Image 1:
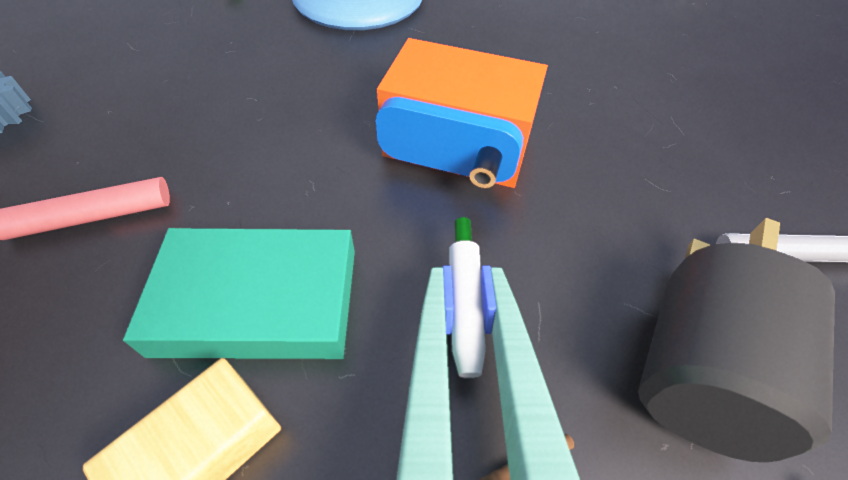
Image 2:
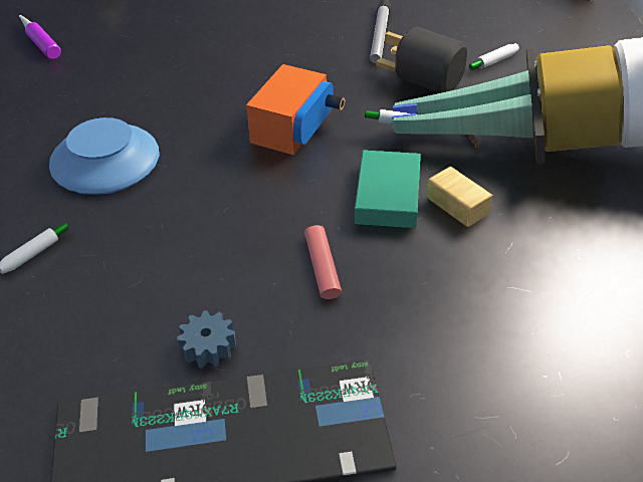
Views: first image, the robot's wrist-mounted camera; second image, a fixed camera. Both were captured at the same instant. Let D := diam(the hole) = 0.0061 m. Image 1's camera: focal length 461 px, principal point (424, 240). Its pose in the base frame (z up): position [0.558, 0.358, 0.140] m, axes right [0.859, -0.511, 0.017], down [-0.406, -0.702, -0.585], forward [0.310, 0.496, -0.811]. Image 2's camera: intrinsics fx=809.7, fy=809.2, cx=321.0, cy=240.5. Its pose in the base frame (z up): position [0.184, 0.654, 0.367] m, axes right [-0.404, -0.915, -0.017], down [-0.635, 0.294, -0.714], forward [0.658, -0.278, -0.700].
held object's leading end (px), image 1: (462, 219)
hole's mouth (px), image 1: (482, 178)
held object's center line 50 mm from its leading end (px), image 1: (469, 369)
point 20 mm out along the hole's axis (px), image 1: (468, 220)
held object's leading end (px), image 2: (364, 113)
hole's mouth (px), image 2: (342, 103)
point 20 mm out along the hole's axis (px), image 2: (367, 110)
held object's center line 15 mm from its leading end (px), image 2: (384, 116)
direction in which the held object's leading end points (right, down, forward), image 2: [-0.99, -0.15, 0.02]
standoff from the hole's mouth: 18.8 mm
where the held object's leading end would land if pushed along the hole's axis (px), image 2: (341, 107)
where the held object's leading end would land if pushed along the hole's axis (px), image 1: (476, 181)

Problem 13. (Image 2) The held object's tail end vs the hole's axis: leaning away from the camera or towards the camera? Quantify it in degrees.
away, 18°

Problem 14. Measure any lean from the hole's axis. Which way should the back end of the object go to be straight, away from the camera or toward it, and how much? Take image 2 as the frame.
Toward the camera, 18 degrees.

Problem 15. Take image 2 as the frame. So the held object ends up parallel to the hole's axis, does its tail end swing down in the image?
yes

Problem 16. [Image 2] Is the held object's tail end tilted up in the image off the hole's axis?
yes

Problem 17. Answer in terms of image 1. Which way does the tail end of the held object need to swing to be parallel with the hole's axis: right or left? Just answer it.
left

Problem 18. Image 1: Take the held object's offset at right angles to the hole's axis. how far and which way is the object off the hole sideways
1.9 mm left

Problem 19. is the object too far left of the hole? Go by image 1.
yes
